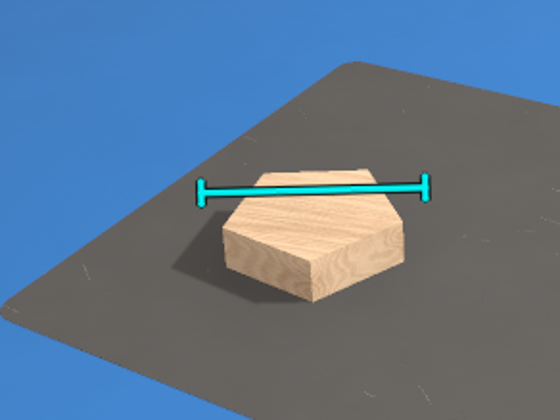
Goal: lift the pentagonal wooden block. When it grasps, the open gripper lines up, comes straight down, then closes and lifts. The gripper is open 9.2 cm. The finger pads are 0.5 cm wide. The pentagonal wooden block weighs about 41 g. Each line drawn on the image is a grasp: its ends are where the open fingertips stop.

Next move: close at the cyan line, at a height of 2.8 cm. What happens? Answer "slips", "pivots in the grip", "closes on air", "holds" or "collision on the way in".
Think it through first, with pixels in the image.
Open fingertips: (201, 193) and (425, 187)
Way in: clear.
Between the pads: nothing. They close 0.9 cm short of it.
Answer: closes on air
